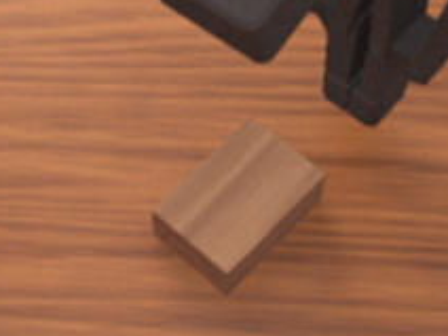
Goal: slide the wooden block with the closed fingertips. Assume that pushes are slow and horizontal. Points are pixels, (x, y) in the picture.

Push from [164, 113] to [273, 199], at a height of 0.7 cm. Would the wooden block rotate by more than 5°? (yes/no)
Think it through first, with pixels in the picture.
In the picture, it goes mostly right.
The center of mass is at [239, 204]. Projected to the push's height, it's at [238, 208].
The push's line passes above the center of mass.
Pushing right, above the center of mass, turns it clockwise.
Answer: yes
